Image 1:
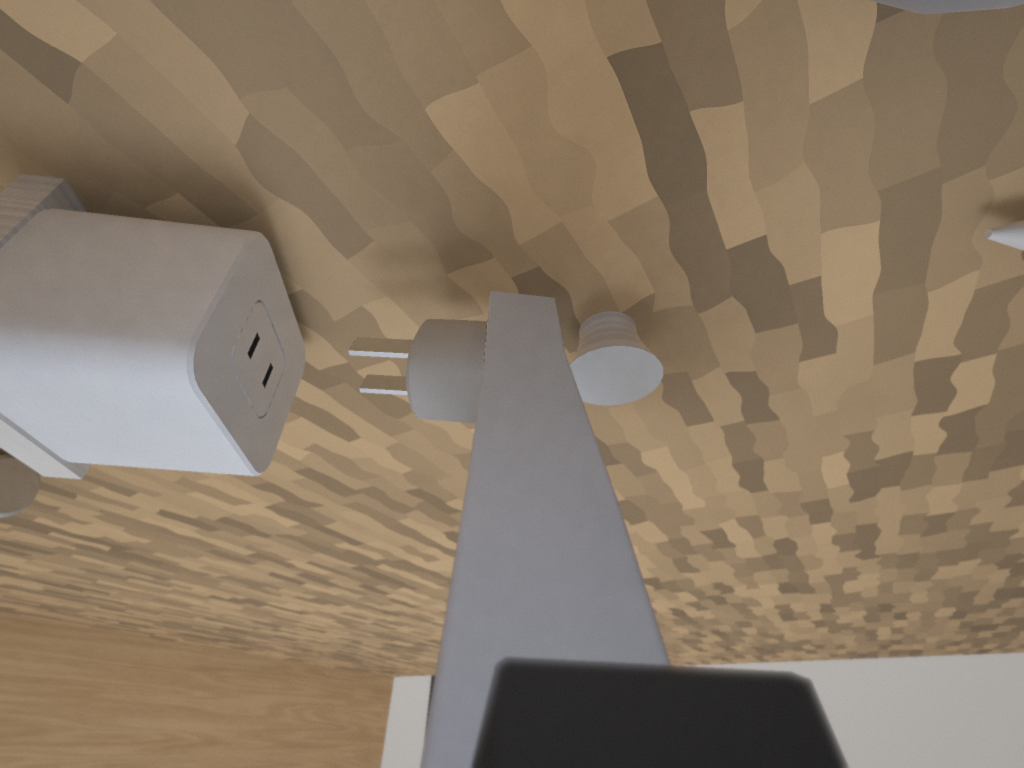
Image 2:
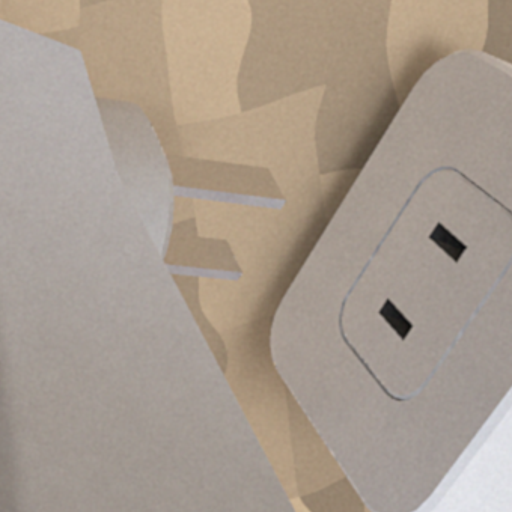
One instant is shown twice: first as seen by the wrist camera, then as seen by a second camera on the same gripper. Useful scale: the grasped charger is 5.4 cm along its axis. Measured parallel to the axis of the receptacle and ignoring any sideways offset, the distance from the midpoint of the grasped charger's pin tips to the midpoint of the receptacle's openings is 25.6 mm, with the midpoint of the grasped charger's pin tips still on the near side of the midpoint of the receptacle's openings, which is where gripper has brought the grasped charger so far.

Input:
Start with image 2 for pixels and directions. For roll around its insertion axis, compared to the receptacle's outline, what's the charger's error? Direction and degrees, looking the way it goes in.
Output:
Clockwise 14°

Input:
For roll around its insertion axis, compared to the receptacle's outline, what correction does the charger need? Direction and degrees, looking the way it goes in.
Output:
Counterclockwise 14°

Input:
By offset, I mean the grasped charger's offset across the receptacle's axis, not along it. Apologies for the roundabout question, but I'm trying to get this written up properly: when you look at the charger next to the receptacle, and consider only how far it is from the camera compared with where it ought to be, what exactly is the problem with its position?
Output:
It's too far from the camera

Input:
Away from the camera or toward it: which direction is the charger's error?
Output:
Away from the camera.

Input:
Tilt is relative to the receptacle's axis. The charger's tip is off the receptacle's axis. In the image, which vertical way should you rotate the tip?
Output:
Down

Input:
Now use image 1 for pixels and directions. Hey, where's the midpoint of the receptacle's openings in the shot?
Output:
(261, 361)

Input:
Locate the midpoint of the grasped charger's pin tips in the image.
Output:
(357, 365)

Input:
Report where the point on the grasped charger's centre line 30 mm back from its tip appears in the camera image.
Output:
(464, 370)

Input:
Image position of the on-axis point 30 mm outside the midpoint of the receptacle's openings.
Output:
(373, 371)

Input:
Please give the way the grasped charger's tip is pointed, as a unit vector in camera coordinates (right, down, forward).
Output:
[-0.99, -0.06, 0.12]

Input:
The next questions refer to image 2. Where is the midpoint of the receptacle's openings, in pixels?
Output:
(421, 281)

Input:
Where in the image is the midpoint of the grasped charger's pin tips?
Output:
(255, 225)

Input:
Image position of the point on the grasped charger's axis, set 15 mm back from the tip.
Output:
(150, 212)

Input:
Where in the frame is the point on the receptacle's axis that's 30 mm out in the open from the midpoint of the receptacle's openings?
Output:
(232, 213)

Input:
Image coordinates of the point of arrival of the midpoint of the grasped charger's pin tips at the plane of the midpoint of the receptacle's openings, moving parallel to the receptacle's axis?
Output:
(413, 282)

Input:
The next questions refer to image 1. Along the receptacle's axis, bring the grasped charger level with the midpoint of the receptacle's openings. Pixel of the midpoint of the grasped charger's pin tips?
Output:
(261, 356)
